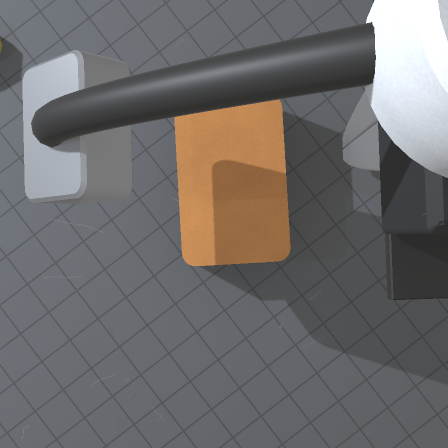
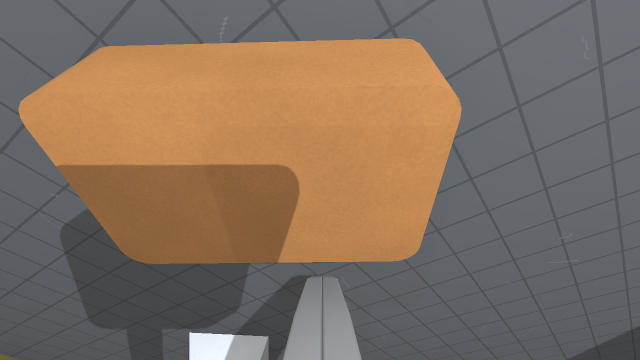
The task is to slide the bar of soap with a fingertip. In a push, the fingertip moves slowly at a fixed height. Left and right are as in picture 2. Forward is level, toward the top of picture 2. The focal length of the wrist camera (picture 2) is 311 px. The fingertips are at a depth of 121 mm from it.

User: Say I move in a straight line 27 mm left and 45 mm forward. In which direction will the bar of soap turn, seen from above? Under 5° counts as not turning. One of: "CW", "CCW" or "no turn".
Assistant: CW

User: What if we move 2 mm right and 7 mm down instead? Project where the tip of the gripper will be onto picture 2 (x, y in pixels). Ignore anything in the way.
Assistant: (327, 265)

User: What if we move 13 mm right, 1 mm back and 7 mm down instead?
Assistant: (354, 267)
